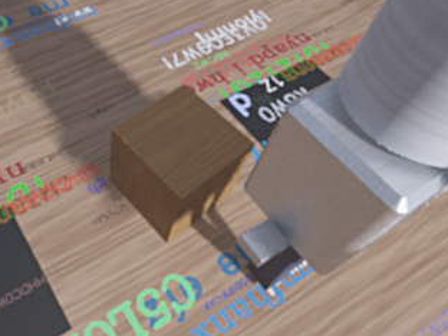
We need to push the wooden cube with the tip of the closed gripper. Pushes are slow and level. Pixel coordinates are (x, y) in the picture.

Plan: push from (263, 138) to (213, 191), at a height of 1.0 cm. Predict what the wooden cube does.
It slides, and turns clockwise by about 25° (seen from above).
